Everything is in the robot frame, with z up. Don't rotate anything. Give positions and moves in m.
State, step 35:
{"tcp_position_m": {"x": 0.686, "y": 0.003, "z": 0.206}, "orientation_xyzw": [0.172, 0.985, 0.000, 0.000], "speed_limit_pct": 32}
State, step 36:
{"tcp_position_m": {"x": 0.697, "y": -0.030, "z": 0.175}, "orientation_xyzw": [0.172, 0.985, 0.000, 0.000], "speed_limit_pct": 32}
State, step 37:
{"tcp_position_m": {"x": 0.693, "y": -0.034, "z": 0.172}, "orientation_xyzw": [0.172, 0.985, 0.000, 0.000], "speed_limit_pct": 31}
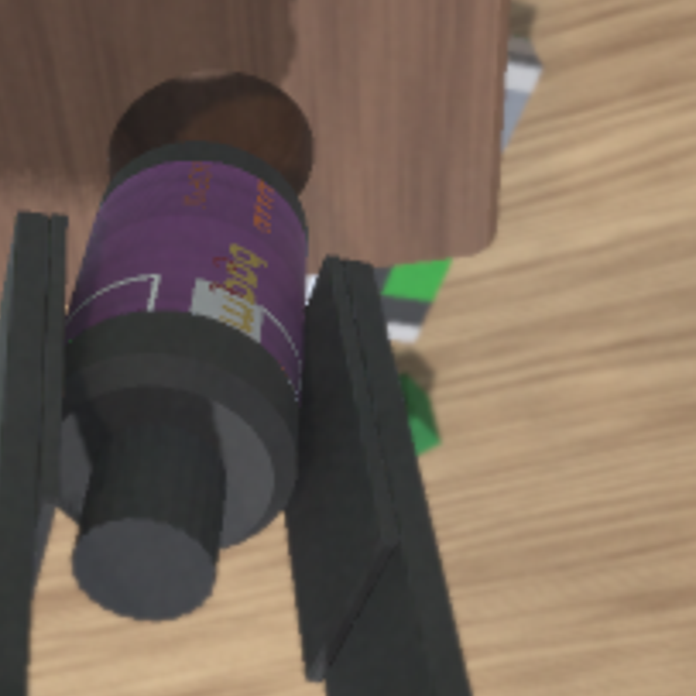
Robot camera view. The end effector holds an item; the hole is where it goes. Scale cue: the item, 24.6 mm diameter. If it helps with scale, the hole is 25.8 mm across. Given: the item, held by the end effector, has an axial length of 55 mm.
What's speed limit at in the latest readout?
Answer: 31%
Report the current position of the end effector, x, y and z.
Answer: {"x": 0.693, "y": -0.034, "z": 0.172}
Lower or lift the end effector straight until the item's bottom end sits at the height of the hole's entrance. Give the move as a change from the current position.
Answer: {"x": 0.000, "y": 0.000, "z": -0.014}
